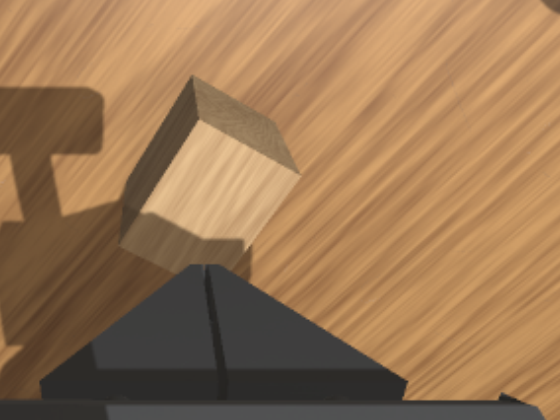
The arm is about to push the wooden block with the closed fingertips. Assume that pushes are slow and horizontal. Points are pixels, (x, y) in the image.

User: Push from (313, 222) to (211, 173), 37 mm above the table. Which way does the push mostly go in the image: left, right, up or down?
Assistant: left

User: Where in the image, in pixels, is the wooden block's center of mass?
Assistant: (202, 179)

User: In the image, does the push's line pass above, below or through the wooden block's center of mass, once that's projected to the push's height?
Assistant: Above it

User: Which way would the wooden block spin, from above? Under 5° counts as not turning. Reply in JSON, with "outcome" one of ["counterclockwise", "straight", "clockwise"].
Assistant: {"outcome": "counterclockwise"}
